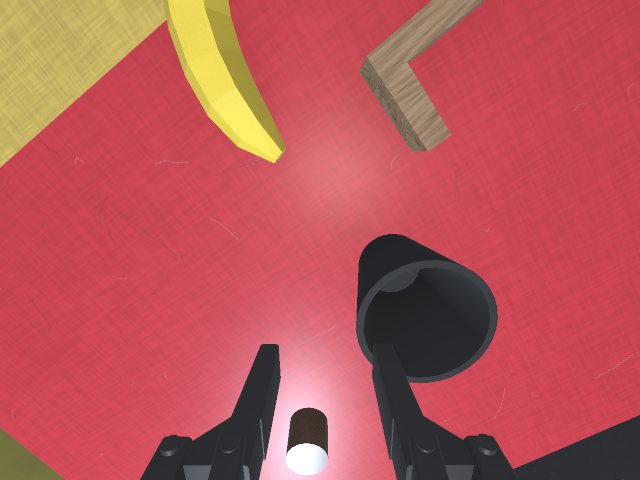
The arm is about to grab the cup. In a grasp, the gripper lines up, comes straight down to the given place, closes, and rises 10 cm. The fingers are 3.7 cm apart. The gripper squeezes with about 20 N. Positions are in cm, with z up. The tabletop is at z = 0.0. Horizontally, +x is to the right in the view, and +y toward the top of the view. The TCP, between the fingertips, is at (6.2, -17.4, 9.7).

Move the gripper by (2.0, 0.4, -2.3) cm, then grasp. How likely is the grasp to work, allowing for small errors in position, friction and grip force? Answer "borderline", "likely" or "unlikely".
borderline

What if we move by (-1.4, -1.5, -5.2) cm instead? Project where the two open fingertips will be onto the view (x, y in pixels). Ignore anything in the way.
(268, 322) and (332, 321)

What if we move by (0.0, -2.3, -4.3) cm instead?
(291, 344) and (358, 343)

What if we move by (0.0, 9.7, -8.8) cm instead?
(294, 121) and (357, 119)

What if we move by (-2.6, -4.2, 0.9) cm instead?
(217, 461) and (307, 461)
